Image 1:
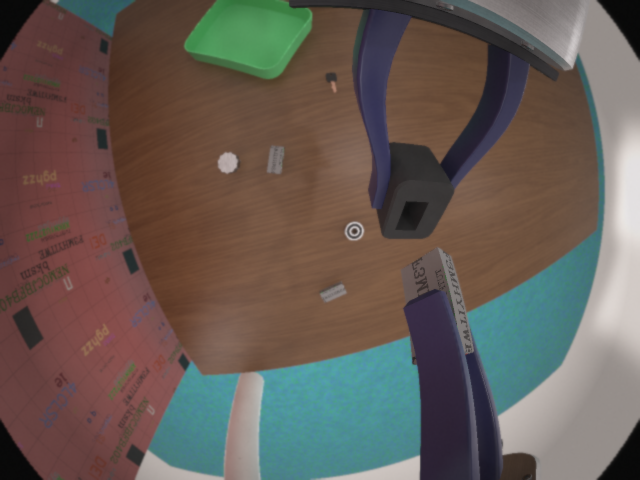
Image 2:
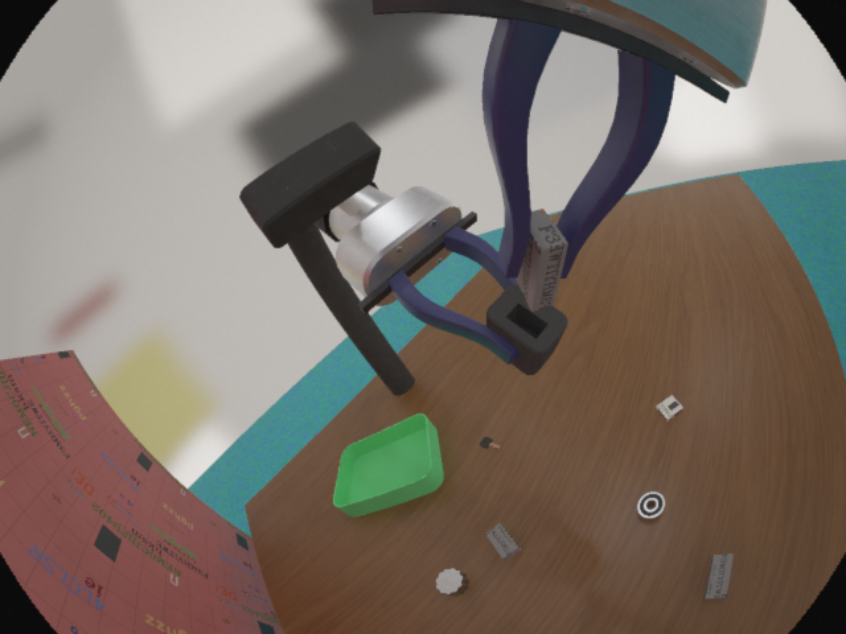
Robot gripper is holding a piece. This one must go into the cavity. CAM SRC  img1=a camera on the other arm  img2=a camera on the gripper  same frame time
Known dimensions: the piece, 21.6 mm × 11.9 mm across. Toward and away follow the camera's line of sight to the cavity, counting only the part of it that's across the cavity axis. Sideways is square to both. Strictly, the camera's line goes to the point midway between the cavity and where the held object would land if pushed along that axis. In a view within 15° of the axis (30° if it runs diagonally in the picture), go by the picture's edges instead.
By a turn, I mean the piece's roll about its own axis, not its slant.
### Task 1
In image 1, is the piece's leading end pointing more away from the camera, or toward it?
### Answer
Away

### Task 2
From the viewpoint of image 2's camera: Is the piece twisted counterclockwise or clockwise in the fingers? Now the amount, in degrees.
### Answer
Counterclockwise, 10.2 degrees
